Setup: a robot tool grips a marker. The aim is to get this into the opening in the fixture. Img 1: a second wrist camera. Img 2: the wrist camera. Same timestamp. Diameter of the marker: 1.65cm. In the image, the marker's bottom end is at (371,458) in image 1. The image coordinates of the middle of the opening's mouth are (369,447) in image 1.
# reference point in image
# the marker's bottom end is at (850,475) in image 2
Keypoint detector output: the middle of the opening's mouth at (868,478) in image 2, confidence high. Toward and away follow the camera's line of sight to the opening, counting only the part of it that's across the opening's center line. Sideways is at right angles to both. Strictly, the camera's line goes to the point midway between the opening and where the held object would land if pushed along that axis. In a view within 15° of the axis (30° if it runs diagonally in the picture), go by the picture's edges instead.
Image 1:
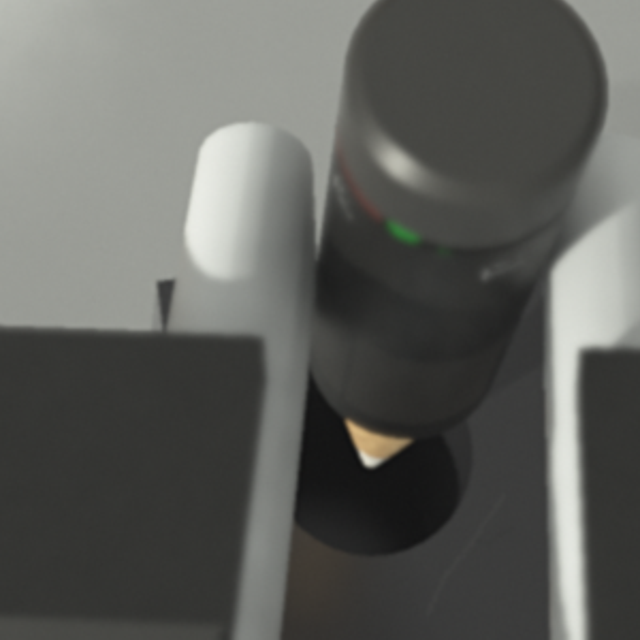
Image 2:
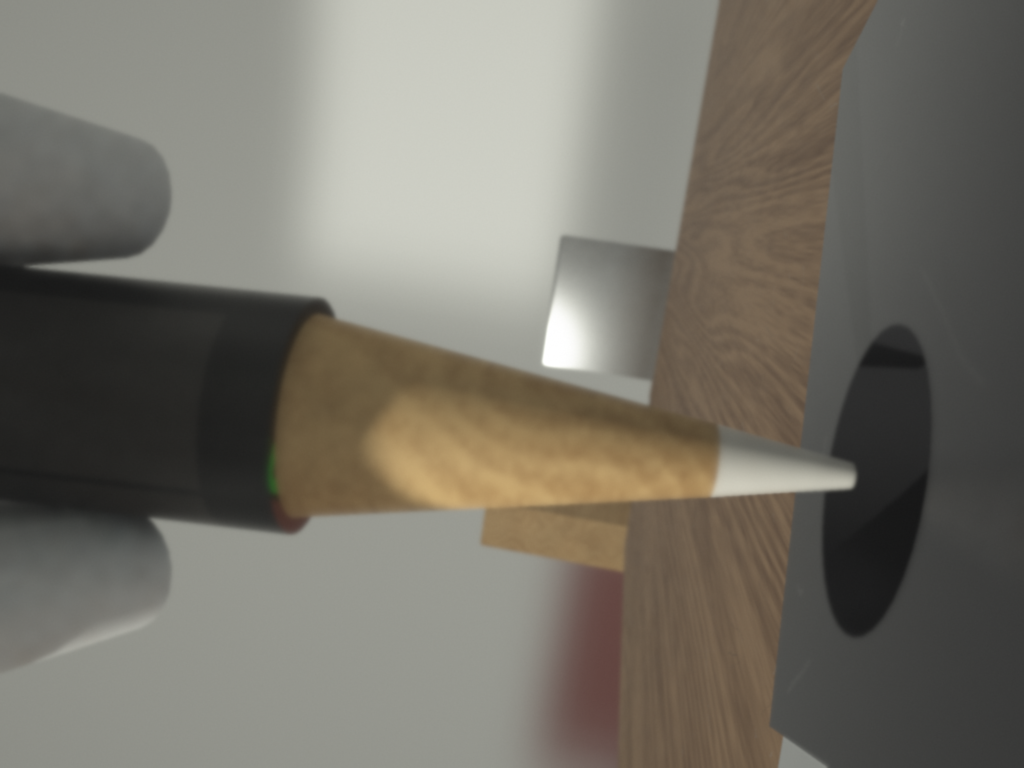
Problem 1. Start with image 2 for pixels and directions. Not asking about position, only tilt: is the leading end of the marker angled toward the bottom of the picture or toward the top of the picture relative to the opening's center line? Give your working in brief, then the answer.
Leading end at (850,475)
50 mm back along its center line: (134,395)
If it were straight, that would be at (159,358)
The difference has a component of 40.1 px toward the bottom of the picture
At about 13.83 px/mm, that's 40.1 / 13.83 = 2.9 mm
Its tail end leans asin(2.9 / 50) = 3° that way, so its leading end points toward the top of the picture
=> up

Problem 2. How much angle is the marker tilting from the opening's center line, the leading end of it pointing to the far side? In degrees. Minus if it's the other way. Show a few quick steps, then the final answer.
Leading end at (850,475)
50 mm back along its center line: (134,395)
If it were straight, that would be at (159,358)
The difference has a component of 20.5 px to the near side
At about 7.32 px/mm, that's 20.5 / 7.32 = 2.8 mm
Its tail end leans asin(2.8 / 50) = 3° that way, so its leading end points to the far side
=> +3

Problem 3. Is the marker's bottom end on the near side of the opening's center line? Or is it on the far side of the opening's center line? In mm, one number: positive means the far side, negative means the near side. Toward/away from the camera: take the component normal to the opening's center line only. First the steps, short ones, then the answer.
Image 2: leading end at (850,475), opening at (868,478)
Image 1: leading end at (371,458), opening at (369,447)
Let g be the gap along the axis, d the offset away from image 2's camera, and s the offset downward in image 2
s ≈ 0.0 mm
In image 2 it looks 1.1 mm out along the axis: 0.96 g + 0.29 d = 1.1
In image 1 it looks -0.9 mm out along the axis: 0.34 g + 0.87 d - 0.35 s = -0.9
Solving: g = 1.7 mm, d = -1.7 mm
=> -1.7
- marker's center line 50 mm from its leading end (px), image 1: (418,289)
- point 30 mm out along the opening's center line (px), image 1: (413,338)
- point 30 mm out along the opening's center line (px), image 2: (447,406)
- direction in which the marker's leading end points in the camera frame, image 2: [0.99, 0.11, -0.05]
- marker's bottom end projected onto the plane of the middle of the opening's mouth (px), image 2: (875,479)
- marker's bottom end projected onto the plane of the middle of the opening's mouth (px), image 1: (369,463)

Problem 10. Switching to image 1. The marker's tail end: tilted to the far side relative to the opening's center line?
no

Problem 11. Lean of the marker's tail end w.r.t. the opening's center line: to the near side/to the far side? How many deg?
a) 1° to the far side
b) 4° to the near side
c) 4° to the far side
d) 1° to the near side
b
